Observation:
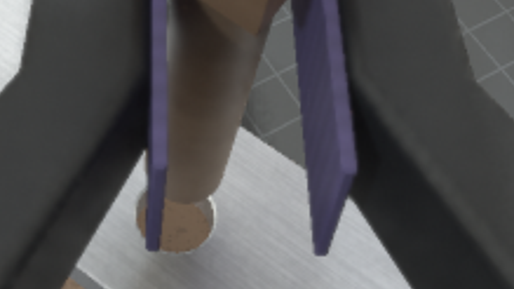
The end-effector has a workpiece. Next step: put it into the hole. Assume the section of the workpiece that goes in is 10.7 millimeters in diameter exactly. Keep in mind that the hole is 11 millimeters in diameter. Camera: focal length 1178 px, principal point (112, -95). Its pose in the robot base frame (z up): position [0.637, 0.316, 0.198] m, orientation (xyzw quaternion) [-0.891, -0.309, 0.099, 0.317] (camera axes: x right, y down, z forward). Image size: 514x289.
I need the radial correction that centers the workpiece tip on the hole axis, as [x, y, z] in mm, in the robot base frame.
[0.7, -1.9, 0.0]
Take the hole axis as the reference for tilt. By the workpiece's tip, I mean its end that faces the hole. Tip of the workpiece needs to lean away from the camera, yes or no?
No
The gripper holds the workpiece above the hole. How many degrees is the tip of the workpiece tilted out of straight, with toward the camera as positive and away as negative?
-4°
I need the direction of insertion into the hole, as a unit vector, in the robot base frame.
[0.00, 0.00, -1.00]
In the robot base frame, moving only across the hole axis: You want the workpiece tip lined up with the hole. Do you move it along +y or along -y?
-y
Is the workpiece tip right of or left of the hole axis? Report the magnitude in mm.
0.3 mm right
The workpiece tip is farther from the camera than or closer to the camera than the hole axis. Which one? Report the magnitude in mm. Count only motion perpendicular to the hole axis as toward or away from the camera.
2.0 mm farther
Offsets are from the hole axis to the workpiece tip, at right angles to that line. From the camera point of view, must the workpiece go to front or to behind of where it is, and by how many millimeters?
To front, 2.0 mm
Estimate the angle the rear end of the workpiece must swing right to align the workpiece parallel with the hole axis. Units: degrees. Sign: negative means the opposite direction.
-2
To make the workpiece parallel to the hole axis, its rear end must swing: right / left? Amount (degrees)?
2° left
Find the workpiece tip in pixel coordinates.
(184, 165)
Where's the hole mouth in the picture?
(175, 214)
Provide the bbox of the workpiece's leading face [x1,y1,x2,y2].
[144, 128, 224, 204]
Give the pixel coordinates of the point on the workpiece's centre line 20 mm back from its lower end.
(200, 99)
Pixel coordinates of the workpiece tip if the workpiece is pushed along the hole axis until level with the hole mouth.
(178, 201)
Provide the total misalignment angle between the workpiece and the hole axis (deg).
4
